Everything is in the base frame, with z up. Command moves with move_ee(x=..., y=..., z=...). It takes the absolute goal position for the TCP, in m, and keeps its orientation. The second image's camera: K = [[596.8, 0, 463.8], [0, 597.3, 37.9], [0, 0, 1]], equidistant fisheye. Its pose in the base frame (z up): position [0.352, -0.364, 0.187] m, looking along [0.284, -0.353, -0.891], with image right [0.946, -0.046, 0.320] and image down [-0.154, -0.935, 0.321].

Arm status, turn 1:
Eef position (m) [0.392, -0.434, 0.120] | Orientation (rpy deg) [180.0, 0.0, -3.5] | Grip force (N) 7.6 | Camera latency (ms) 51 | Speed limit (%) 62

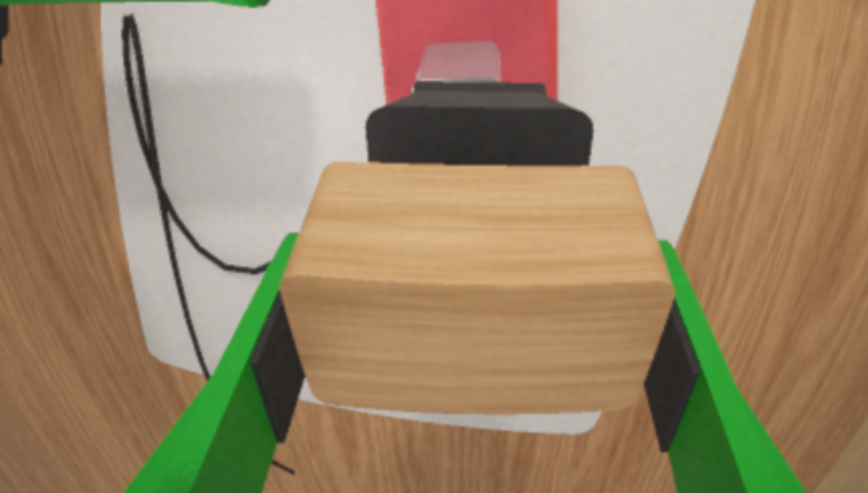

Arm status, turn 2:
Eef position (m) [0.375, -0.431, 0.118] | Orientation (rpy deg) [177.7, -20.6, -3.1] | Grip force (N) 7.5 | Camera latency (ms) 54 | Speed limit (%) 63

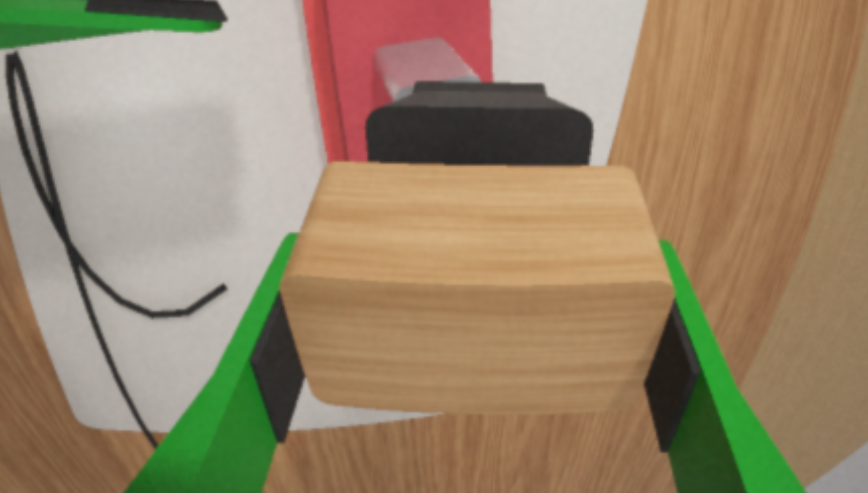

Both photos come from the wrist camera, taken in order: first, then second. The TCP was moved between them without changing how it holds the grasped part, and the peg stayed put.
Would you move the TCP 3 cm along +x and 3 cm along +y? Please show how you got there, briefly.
Now at [0.375, -0.431, 0.118]
Move by [0.030, 0.030, 0.000]
x: 0.375 + 0.030 = 0.405
y: -0.431 + 0.030 = -0.401
z: 0.118 + 0.000 = 0.118
=> move_ee(x=0.405, y=-0.401, z=0.118)
